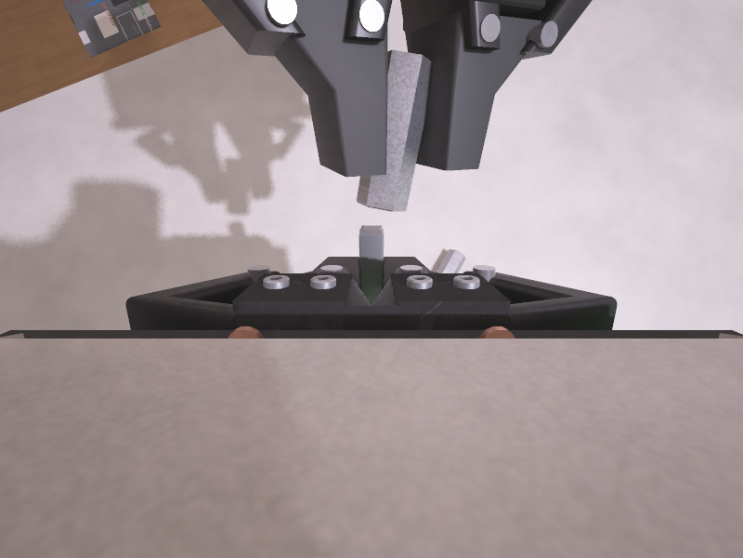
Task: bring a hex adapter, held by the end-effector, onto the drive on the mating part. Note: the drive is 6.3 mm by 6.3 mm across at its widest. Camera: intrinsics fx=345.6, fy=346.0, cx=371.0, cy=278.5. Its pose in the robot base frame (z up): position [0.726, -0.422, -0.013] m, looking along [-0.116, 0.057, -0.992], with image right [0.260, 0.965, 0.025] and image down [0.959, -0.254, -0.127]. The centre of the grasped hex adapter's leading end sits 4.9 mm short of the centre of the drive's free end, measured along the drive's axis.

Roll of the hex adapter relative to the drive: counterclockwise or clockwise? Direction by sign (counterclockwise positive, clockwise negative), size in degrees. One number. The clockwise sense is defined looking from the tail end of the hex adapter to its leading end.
24

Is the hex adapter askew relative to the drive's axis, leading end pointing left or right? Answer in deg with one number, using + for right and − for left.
-10

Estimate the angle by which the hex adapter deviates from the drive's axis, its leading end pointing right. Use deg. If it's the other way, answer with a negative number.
-10

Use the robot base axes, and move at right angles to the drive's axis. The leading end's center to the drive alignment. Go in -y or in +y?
-y

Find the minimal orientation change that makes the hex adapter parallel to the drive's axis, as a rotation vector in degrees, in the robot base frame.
[7, 4, 8]

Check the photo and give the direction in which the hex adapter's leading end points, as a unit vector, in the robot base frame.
[0.81, -0.38, -0.44]

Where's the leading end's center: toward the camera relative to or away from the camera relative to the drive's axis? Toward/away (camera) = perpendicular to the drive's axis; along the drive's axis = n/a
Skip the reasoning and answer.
Away

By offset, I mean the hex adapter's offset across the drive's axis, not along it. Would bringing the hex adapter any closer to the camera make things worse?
No

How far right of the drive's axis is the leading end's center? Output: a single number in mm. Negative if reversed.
2.4

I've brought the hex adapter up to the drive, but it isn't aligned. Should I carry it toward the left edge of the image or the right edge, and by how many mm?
The left edge, 2.4 mm

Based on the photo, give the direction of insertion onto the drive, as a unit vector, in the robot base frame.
[0.82, -0.21, -0.54]

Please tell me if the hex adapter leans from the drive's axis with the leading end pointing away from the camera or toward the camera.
Toward

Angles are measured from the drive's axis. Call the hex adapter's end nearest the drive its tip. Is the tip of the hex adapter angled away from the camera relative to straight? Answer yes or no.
no
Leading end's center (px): (381,206)
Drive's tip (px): (371,227)
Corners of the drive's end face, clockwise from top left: (361,224), (381,224), (381,230), (361,230)
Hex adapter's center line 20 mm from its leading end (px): (396,123)
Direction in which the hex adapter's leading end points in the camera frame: [-0.17, 0.93, 0.32]
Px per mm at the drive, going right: 3.9
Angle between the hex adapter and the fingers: 12°
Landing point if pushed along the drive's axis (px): (380,225)
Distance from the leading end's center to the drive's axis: 3.3 mm
